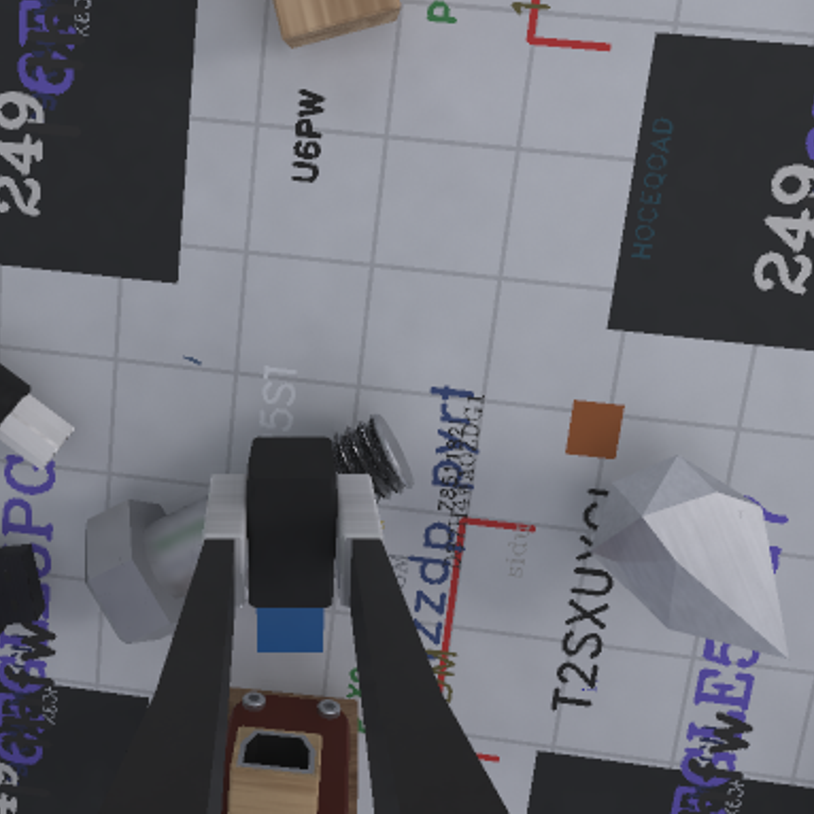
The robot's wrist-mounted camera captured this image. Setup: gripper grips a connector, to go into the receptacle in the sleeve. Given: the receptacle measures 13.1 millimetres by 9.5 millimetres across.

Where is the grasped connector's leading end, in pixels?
(289, 633)

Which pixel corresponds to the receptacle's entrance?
(277, 750)

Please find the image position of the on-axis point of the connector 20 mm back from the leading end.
(290, 565)

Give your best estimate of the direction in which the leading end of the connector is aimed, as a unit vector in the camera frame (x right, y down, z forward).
[0.00, 0.84, 0.55]

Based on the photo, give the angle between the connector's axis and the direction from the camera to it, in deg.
37

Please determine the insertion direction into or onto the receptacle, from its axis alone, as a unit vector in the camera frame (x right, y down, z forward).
[-0.06, 0.98, 0.20]

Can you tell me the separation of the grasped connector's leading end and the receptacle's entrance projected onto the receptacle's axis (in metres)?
0.027

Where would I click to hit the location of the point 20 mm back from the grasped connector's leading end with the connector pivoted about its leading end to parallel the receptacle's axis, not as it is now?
(295, 540)

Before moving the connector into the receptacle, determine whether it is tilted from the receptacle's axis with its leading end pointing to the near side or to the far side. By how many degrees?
22 deg to the far side

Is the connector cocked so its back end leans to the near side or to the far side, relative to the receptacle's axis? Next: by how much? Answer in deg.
22 deg to the near side

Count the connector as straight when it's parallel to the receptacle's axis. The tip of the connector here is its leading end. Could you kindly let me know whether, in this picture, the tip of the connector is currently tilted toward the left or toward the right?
The tip is tilted toward the right.

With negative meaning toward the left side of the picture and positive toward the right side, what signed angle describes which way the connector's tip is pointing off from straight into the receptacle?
+2°

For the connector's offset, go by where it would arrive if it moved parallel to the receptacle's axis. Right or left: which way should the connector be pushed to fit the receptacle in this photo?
It should be pushed to the left.

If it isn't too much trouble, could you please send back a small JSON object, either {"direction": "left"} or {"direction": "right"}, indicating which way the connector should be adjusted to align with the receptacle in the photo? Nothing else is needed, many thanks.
{"direction": "left"}

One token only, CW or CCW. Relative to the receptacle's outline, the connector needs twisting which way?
CW

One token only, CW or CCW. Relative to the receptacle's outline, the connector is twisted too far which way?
CCW
